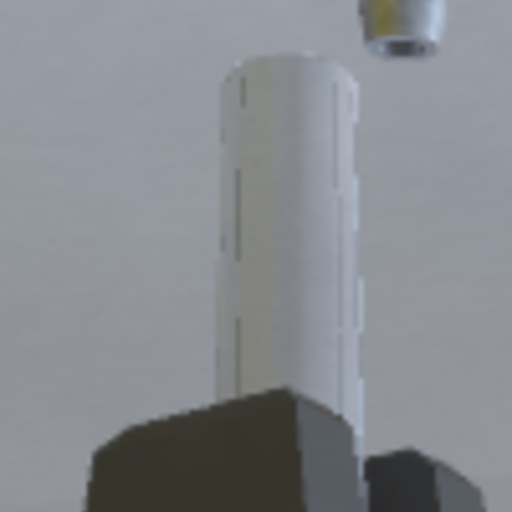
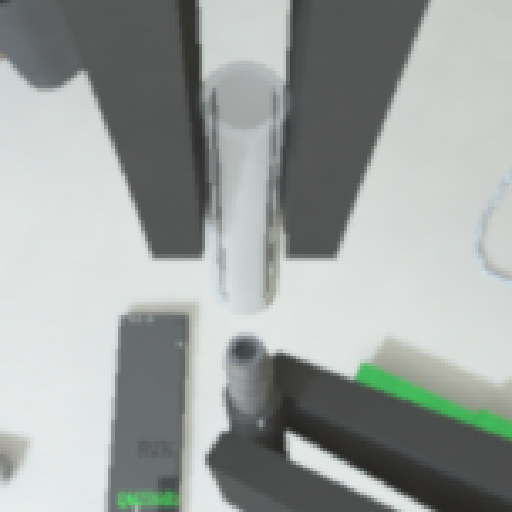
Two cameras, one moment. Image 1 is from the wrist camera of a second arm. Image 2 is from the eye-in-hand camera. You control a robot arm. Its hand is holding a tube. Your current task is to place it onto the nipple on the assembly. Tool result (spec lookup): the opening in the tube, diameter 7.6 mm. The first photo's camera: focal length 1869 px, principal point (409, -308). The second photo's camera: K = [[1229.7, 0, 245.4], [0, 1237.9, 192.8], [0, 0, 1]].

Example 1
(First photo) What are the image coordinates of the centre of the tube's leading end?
(288, 82)

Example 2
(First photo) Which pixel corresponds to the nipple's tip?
(402, 48)

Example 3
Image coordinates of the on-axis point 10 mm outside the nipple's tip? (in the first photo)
(399, 177)

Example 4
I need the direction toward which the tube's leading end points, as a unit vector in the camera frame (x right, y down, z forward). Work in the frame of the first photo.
[-0.04, -0.77, 0.63]

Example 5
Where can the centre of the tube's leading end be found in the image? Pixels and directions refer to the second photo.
(244, 284)

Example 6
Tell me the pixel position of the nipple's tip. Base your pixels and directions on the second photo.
(245, 350)

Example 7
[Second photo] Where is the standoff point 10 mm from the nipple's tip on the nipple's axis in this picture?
(240, 319)

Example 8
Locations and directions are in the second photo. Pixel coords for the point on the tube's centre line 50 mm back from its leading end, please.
(244, 119)

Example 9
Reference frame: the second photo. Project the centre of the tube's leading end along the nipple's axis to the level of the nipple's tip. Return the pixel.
(244, 287)

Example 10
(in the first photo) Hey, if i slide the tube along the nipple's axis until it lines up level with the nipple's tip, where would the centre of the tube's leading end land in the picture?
(289, 72)

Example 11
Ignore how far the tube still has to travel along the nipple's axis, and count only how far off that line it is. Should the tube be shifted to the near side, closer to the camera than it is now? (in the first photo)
Yes

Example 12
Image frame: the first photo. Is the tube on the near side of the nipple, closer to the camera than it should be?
No

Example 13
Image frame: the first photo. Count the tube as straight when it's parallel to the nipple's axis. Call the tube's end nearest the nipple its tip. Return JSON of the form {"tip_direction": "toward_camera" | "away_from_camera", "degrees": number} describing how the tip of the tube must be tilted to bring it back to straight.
{"tip_direction": "toward_camera", "degrees": 7.1}

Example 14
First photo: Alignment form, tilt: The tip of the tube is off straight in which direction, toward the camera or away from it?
The tip is off straight by 7.1° away from the camera.

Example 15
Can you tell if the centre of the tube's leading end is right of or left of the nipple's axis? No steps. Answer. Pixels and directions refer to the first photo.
Left

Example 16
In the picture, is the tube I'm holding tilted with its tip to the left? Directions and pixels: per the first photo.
Yes

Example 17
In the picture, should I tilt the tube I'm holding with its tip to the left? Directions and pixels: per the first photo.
No

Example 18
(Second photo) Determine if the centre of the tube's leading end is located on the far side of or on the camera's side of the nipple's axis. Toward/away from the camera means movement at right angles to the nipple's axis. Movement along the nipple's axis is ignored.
Far side

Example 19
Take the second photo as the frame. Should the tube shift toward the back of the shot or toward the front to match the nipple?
Toward the front
